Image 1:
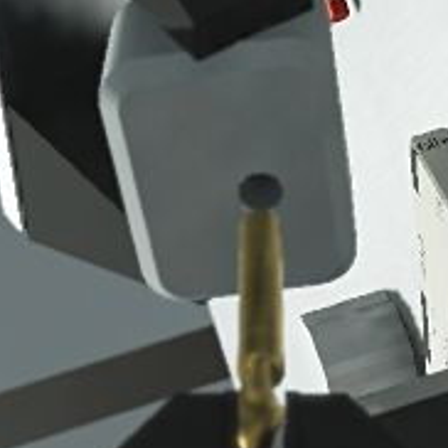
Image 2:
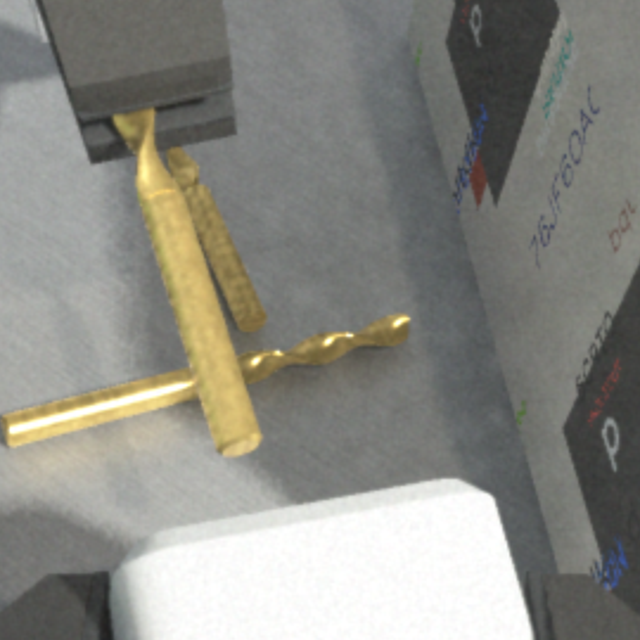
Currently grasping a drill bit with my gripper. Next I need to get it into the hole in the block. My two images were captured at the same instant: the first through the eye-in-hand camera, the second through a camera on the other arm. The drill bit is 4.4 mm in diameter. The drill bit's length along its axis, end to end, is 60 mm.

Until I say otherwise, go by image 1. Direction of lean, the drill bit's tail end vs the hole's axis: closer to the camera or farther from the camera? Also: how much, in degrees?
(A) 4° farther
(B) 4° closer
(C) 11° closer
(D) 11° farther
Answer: B

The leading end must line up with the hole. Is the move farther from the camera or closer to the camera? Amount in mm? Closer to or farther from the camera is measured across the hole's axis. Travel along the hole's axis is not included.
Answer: farther, 3 mm

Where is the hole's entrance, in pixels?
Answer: (260, 194)

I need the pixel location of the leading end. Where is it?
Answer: (260, 226)

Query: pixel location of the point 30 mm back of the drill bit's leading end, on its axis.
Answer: (260, 395)

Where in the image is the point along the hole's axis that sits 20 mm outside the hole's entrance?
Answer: (259, 300)

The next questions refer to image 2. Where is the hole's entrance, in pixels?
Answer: (295, 548)

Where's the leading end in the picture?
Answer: (240, 448)

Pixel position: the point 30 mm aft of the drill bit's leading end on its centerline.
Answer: (153, 173)

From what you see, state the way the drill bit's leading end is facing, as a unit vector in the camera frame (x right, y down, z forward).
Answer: [0.30, 0.92, -0.26]

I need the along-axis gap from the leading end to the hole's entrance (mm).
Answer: 11 mm

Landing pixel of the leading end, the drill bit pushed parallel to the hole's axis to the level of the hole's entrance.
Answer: (266, 555)

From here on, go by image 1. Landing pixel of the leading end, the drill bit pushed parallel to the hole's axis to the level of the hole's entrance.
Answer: (261, 173)

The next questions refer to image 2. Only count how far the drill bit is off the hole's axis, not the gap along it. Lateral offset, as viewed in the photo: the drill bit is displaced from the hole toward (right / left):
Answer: Left
